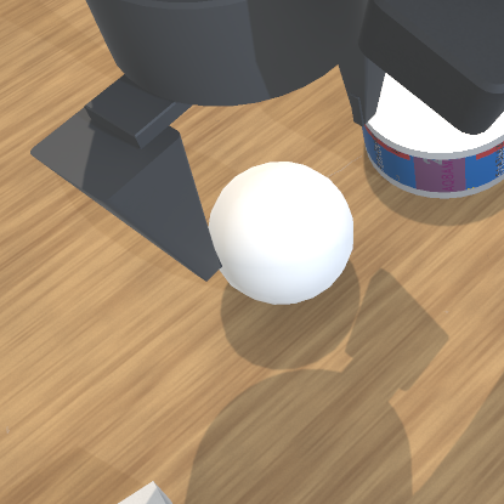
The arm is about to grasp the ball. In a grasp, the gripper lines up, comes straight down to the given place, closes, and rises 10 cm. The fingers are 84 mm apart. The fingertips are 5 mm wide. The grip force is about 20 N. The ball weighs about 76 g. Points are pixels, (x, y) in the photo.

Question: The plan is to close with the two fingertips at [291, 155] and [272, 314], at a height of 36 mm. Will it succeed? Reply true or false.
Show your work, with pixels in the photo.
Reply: Way in: clear.
The fingers overlap it by 27 mm from their tips.
Width at the pads: 60 mm
Once gripped, the pads press on it about 10° from head-on.
Weight: about 76 g
Center of mass: [282, 233], 2 mm horizontally from the middle of where it's gripped
The pads can hold that.
Answer: true
